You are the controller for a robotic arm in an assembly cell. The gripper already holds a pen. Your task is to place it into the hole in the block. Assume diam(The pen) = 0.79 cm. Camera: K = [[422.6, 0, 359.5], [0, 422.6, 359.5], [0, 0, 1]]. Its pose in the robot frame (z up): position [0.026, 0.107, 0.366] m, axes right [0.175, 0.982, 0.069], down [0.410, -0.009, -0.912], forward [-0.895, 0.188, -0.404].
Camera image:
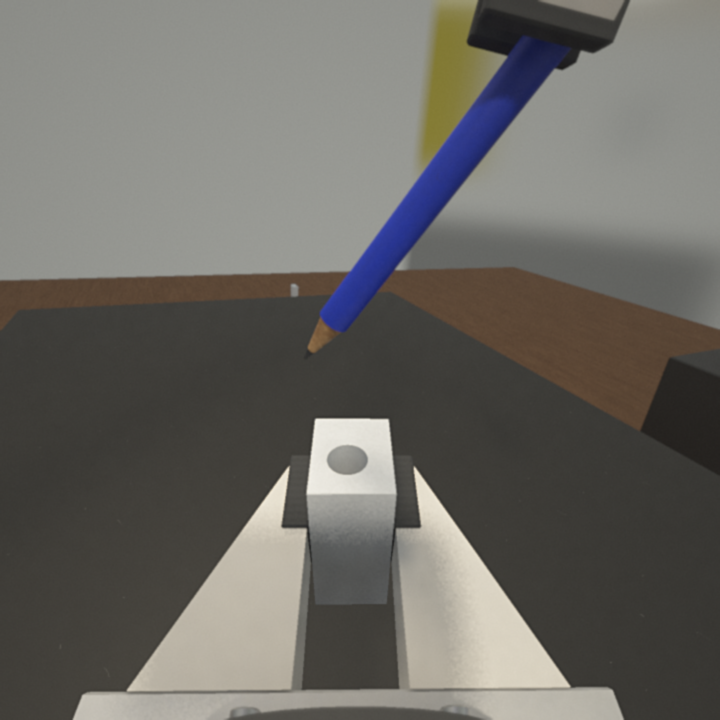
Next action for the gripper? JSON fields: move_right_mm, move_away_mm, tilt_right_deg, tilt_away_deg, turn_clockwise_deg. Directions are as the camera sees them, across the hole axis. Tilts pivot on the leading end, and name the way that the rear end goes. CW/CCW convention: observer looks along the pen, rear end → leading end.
{"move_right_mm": 9.8, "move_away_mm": -18.0, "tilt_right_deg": -34, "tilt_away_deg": 6, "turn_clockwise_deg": 0}
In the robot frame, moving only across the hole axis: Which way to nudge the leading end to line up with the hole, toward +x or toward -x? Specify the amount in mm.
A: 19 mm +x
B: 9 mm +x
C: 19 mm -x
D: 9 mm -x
A
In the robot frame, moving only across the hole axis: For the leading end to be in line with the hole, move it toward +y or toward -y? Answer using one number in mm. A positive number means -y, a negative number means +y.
-8
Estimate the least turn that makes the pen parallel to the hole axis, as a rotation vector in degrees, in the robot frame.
[33, -7, -5]
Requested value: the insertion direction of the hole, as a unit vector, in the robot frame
[-0.14, 0.08, -0.99]
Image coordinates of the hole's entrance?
(347, 459)
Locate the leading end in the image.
(305, 358)
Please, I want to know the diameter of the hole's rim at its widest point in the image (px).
41 px
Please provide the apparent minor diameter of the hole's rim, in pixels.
30 px
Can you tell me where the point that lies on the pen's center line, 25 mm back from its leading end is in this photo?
(360, 285)
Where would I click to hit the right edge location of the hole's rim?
(367, 458)
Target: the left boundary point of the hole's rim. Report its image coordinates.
(326, 460)
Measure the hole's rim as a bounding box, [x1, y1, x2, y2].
[326, 444, 367, 475]
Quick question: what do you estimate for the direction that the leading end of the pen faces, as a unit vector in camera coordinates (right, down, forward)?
[-0.58, 0.67, 0.46]
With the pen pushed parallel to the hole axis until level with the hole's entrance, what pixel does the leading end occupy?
(308, 414)
